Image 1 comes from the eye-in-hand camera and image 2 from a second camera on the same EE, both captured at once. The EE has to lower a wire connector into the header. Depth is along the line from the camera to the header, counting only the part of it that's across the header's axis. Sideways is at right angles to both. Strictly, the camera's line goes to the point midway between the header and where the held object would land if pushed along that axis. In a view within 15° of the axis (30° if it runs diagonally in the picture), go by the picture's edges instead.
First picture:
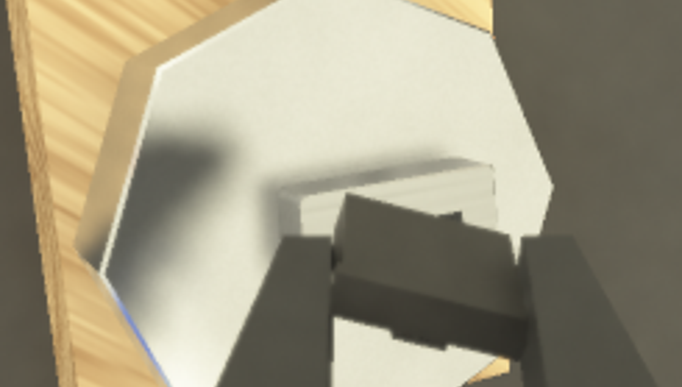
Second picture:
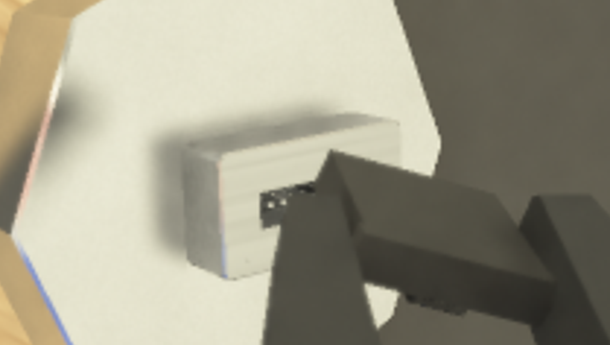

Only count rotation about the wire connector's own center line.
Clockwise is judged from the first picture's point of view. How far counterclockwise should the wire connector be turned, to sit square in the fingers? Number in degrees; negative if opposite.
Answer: 16.7
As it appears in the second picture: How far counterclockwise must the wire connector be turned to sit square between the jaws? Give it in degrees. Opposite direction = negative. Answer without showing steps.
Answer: 16.7
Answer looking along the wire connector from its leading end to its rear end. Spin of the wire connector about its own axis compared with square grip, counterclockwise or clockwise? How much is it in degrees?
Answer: 16.7 degrees counterclockwise
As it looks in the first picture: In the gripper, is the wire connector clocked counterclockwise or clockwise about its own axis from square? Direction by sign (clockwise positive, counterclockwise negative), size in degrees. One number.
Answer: 16.7
